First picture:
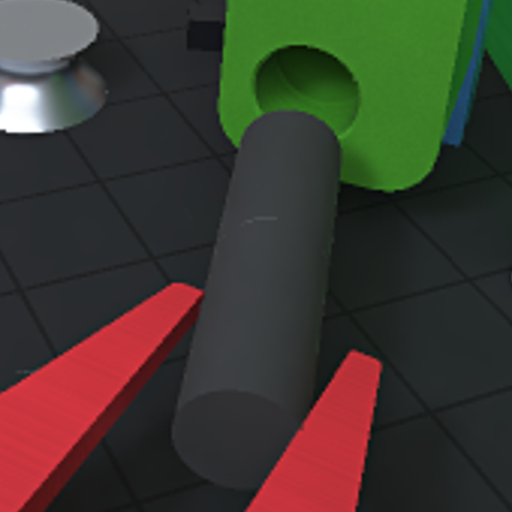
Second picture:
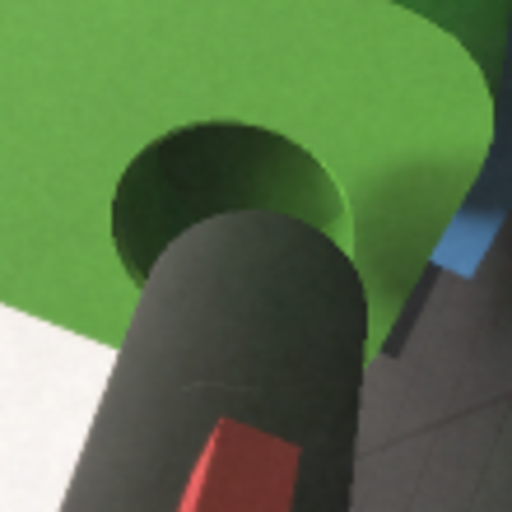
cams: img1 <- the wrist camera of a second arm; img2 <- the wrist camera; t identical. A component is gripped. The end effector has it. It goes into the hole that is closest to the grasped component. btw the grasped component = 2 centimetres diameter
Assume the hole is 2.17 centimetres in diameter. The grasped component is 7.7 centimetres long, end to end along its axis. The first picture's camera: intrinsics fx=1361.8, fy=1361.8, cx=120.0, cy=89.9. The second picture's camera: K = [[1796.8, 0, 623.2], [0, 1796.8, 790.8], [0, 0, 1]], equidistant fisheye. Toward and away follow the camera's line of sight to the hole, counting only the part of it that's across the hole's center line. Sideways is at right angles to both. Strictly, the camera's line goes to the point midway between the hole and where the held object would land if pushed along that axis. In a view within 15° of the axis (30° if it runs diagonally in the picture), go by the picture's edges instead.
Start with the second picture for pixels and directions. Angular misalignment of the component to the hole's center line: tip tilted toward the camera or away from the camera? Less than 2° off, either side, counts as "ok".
Away
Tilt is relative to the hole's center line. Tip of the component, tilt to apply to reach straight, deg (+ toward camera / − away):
10°
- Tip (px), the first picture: (290, 153)
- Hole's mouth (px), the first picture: (305, 96)
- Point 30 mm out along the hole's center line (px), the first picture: (262, 175)
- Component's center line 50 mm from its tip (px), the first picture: (260, 321)
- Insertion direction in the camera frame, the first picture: [0.37, -0.48, 0.80]
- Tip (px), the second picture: (254, 316)
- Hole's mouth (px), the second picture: (231, 229)
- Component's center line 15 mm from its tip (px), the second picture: (236, 389)
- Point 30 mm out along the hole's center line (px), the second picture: (167, 410)
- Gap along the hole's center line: 14.5 mm
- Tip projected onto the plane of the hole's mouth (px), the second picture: (279, 236)
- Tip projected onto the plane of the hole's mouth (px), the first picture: (309, 116)
